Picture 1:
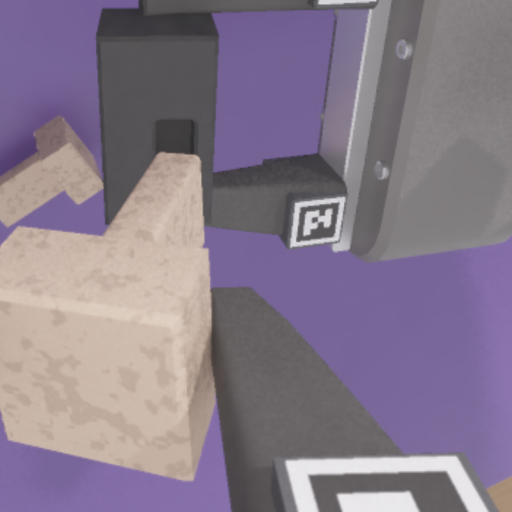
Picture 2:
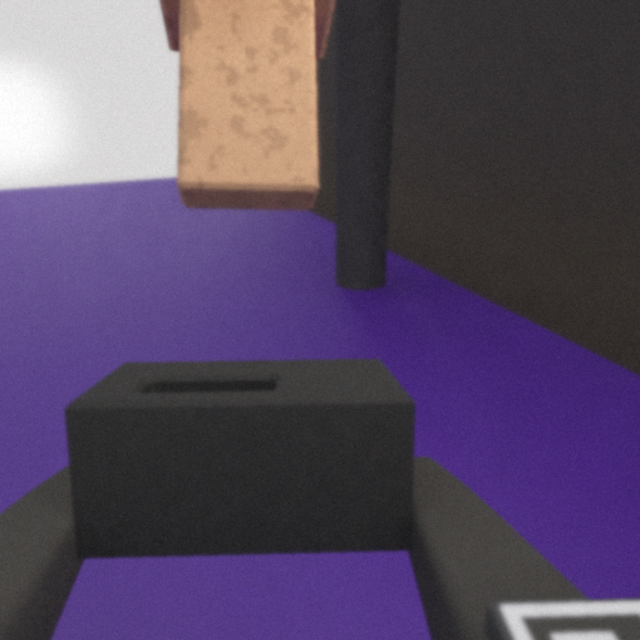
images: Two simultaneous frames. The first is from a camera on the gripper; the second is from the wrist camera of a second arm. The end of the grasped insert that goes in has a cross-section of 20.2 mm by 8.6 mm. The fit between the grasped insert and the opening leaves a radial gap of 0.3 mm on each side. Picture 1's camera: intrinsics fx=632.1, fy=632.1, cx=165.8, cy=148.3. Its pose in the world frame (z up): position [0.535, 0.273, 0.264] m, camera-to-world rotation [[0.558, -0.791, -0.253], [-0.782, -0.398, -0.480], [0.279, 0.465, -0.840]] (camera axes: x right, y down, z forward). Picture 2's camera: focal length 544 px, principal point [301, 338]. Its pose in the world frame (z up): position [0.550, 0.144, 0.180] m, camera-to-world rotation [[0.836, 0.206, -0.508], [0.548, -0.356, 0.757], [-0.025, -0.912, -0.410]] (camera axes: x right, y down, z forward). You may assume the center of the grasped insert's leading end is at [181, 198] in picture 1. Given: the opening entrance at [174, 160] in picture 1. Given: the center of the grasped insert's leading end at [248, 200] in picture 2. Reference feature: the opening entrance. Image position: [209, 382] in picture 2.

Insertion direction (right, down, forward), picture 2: [0.01, 0.99, 0.17]
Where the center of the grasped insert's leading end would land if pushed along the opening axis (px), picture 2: [253, 382]
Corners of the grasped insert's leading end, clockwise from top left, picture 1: [160, 153], [197, 156], [201, 240], [167, 236]
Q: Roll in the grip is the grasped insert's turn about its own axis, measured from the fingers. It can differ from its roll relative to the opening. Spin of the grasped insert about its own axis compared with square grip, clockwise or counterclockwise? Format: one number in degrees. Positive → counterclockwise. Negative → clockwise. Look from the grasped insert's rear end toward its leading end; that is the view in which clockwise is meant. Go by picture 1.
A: 4.3
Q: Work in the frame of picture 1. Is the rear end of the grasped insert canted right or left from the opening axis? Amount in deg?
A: 18.6° left
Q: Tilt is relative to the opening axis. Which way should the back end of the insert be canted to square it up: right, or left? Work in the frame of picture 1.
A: It should be canted right.
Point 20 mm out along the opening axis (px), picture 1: [178, 205]
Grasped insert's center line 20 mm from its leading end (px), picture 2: [248, 77]
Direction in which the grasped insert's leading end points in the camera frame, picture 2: [0.02, 0.99, -0.15]
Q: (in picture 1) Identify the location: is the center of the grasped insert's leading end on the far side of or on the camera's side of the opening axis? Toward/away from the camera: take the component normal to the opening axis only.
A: Camera's side
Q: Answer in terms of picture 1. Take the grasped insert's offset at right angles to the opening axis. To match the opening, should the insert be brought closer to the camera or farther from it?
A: Farther
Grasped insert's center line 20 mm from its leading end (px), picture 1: [149, 259]
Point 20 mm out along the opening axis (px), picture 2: [204, 254]
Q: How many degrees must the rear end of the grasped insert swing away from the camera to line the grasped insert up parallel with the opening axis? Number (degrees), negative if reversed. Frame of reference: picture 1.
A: 1.8
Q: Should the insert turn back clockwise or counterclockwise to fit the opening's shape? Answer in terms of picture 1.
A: clockwise
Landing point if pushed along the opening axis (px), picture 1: [175, 134]
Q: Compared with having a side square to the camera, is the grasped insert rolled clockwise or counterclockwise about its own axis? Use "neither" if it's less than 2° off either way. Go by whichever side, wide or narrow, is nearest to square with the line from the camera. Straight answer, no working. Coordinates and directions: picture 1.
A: Counterclockwise
